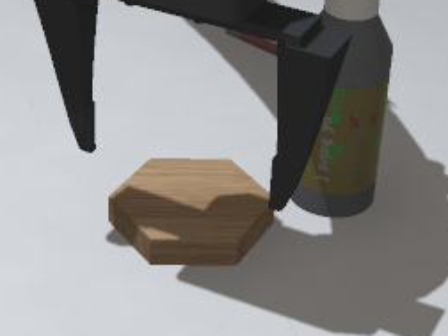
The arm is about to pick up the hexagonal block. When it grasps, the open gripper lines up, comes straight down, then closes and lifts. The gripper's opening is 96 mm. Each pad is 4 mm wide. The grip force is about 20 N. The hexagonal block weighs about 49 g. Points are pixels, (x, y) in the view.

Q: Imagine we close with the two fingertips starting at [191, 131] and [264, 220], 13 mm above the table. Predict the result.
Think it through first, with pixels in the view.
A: Way in: clear.
The fingers overlap it by 3 mm from their tips.
They only catch its edge, so the first finger pushes it aside.
Answer: A finger catches its edge, and pushes it aside.
